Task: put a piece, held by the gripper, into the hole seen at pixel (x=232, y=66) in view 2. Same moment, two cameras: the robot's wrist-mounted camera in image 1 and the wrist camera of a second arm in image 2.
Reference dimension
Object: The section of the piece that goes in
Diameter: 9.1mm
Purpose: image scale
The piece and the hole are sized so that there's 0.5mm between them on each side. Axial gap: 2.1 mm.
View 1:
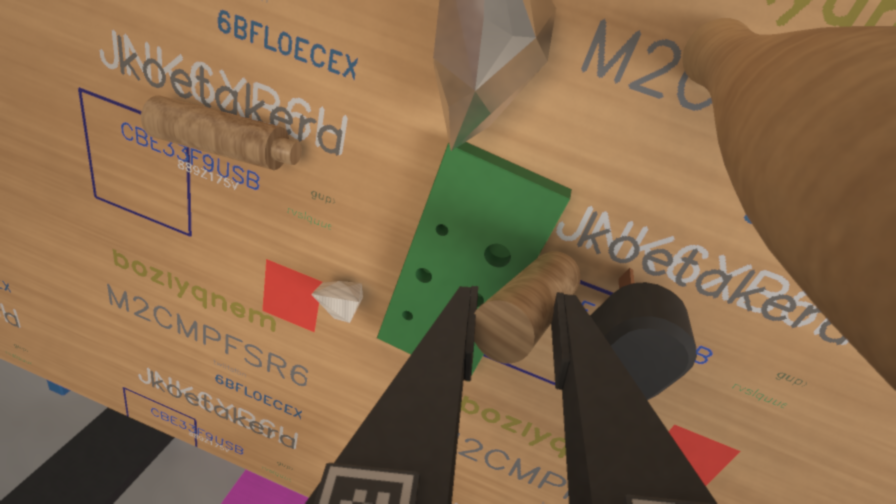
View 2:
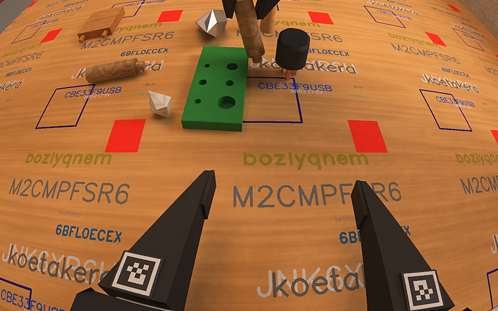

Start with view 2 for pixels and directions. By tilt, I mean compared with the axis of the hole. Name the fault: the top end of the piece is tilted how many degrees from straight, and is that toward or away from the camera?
9 degrees away from the camera

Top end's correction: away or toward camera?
toward

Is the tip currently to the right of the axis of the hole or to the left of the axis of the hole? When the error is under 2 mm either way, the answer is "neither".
right

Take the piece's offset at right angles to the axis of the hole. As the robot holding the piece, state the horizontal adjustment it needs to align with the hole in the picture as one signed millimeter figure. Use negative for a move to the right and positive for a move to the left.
+22.9 mm

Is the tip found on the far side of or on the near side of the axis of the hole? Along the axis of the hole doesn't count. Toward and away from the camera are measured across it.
far side

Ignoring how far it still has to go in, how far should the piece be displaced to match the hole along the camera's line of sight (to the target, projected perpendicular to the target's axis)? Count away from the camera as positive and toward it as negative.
-6.1 mm

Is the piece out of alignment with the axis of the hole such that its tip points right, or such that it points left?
right

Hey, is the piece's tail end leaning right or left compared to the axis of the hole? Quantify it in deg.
15° left
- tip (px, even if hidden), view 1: (561, 269)
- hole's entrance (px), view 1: (497, 255)
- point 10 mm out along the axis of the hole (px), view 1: (492, 269)
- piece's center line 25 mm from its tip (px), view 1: (541, 289)
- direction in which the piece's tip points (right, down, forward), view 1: [0.45, -0.23, 0.86]
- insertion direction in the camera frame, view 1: [0.27, -0.47, 0.84]
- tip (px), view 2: (257, 61)
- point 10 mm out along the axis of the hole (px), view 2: (232, 57)
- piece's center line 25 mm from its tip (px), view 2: (251, 36)
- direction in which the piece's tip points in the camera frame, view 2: [0.23, 0.65, 0.72]
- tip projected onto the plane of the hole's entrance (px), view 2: (257, 62)
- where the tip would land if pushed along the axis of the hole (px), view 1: (561, 266)

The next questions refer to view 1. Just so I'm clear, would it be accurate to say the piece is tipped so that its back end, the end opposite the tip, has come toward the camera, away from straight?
Yes

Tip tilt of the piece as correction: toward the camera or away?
As correction, the tip should be tilted 12° toward the camera.
